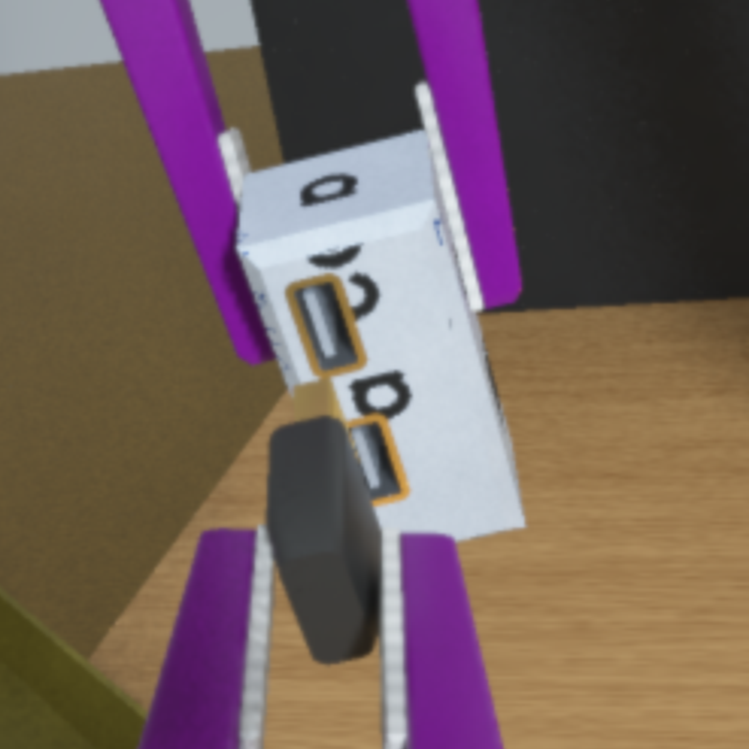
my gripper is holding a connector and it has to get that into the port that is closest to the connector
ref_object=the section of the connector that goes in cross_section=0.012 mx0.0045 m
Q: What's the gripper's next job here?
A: It's lined up and straight, so push it straight in.
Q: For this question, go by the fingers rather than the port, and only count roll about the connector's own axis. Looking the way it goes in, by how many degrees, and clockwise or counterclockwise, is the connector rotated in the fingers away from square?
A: It's rotated 17° counterclockwise away from square.
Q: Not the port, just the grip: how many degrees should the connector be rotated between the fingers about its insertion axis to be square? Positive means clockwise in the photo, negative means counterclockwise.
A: 17°
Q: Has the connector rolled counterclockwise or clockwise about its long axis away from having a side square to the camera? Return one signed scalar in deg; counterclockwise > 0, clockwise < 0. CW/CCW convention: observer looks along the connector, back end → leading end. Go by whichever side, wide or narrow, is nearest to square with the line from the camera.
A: 16
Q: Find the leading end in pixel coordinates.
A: [326, 421]
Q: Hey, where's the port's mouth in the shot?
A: [326, 327]
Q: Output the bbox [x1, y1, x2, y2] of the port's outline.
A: [292, 280, 359, 371]
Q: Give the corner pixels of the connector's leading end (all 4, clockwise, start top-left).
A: [292, 384], [330, 375], [359, 457], [322, 466]
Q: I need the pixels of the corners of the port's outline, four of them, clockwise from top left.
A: [292, 290], [332, 280], [359, 362], [321, 371]
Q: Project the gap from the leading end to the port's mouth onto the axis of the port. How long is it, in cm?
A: 2.1 cm
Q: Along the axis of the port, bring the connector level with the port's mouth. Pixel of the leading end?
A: [326, 325]
